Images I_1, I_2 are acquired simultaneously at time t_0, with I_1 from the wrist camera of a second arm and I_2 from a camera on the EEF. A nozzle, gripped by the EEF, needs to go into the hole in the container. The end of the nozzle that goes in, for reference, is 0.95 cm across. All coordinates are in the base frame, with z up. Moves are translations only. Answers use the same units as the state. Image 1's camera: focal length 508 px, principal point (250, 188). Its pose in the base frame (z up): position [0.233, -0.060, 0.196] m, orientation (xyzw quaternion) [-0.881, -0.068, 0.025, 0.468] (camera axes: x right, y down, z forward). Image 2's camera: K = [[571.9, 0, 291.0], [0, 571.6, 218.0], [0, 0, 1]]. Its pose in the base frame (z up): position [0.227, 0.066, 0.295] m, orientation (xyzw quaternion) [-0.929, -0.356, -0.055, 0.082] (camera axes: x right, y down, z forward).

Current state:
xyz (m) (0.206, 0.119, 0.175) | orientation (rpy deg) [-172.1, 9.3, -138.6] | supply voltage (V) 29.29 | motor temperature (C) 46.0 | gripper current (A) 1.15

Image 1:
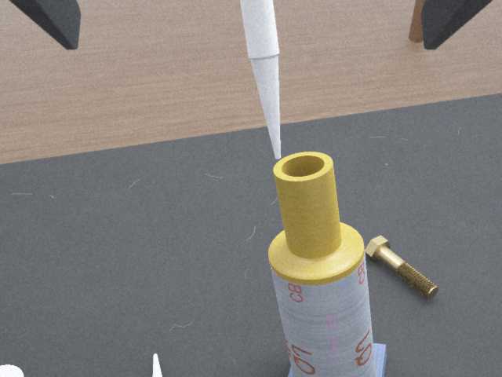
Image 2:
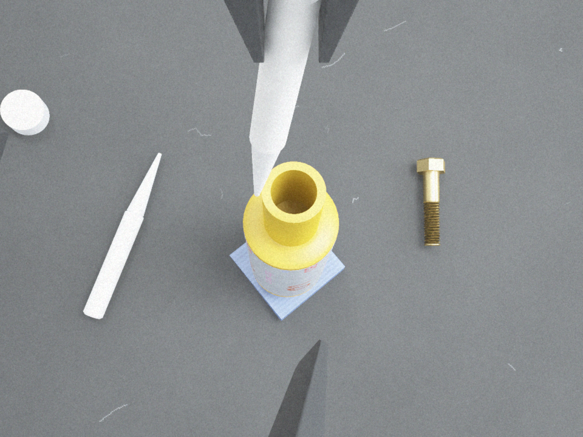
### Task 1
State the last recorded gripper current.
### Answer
1.15 A
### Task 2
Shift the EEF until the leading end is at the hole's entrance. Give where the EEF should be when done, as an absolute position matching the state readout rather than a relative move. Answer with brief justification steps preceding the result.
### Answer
Now at (0.206, 0.119, 0.175)
Move by (0.009, 0.012, -0.009)
x: 0.206 + 0.009 = 0.215
y: 0.119 + 0.012 = 0.131
z: 0.175 - 0.009 = 0.166
Final answer: (0.215, 0.131, 0.166)
